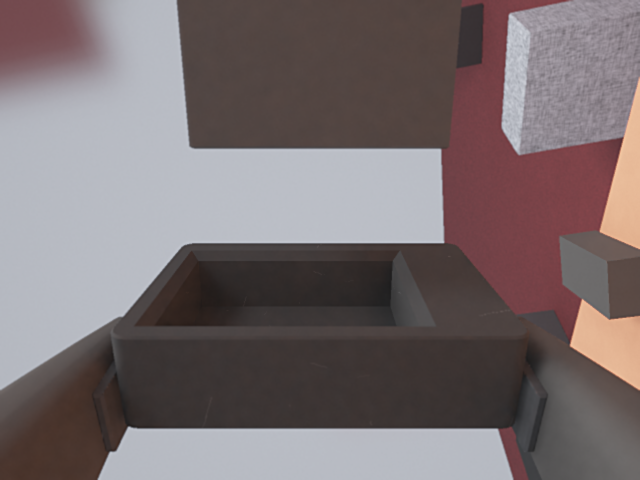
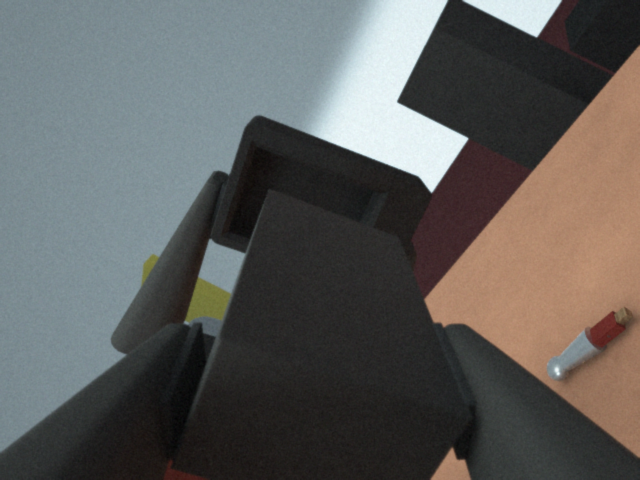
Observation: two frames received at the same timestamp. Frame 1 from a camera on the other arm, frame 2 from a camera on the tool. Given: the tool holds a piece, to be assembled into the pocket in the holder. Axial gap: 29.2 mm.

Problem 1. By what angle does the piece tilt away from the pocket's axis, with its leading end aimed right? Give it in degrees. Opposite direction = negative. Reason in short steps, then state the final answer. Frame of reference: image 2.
Leading end at (317, 253)
50 mm back along its center line: (317, 350)
If it were straight, that would be at (317, 350)
The difference has a component of 0.0 px left
At about 4.74 px/mm, that's 0.0 / 4.74 = 0.0 mm
Its tail end leans asin(0.0 / 50) = 0° that way
So: 0
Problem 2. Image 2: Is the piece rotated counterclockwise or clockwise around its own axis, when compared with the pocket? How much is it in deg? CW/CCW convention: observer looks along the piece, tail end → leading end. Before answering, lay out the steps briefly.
Across its leading end, its midline runs from (255, 230) to (378, 274)
Matched to the pocket, that would run from (255, 231) to (378, 274)
So it's rolled about 1° clockwise
So: Clockwise, 1 degree
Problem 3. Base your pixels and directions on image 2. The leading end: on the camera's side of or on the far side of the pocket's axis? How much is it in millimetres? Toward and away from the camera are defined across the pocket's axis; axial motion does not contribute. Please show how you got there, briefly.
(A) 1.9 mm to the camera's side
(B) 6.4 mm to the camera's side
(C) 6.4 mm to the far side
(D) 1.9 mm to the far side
Image 2: leading end at (317, 253), pocket at (302, 214)
Image 1: leading end at (319, 139), pocket at (291, 281)
Let g be the gap along the axis, d the offset away from image 2's camera, and s the offset to the right in image 2
s ≈ 5.6 mm
In image 2 it looks 11.4 mm out along the axis: 0.34 g + 0.94 d - 0.05 s = 11.4
In image 1 it looks 26.6 mm out along the axis: 0.92 g - 0.39 d + 0.1 s = 26.6
Solving: g = 29.1 mm, d = 1.9 mm
So: D
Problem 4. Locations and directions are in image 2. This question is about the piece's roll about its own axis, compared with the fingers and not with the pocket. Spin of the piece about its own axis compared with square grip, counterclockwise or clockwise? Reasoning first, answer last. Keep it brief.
Across its leading end, its midline runs from (255, 230) to (378, 274)
Square in the fingers, that would run from (252, 252) to (383, 253)
So it's rolled about 21° clockwise
So: Clockwise
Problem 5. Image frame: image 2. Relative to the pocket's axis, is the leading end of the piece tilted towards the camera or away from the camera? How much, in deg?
0 degrees
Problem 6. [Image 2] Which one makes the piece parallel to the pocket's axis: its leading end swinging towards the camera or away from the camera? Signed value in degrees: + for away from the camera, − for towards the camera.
0
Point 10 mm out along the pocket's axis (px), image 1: (290, 235)
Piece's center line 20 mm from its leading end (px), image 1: (319, 23)
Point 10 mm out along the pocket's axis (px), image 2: (302, 224)
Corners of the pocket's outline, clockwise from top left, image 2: (255, 147), (381, 195), (345, 274), (226, 233)
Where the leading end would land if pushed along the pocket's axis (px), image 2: (318, 220)
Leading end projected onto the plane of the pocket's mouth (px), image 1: (319, 281)
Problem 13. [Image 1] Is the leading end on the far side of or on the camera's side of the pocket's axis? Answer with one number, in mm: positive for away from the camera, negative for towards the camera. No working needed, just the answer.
-0.3
